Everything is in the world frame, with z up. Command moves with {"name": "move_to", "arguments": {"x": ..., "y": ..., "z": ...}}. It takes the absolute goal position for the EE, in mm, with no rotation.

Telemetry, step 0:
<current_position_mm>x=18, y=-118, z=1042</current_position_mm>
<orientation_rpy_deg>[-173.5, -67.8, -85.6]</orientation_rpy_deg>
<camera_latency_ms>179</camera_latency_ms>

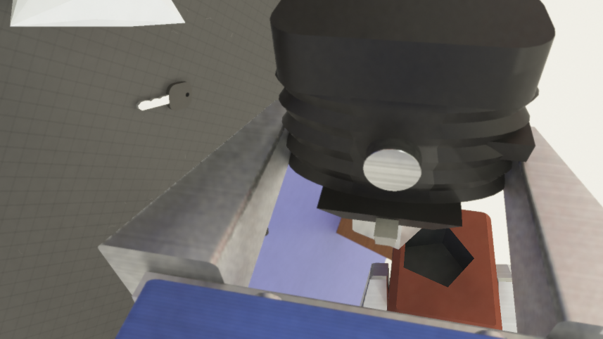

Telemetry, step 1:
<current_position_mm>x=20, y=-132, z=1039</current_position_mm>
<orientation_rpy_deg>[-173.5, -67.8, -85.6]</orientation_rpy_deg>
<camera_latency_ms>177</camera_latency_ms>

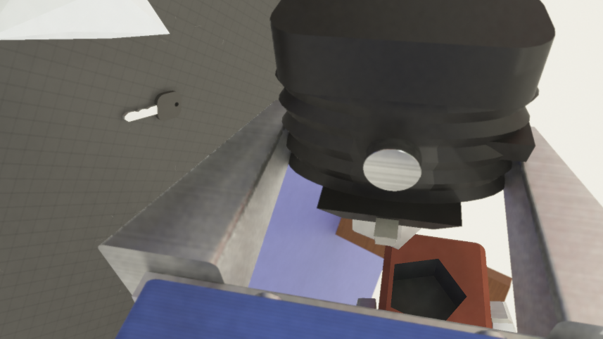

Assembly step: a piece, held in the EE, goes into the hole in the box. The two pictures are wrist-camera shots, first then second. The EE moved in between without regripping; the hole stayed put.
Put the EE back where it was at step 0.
{"name": "move_to", "arguments": {"x": 18, "y": -118, "z": 1042}}
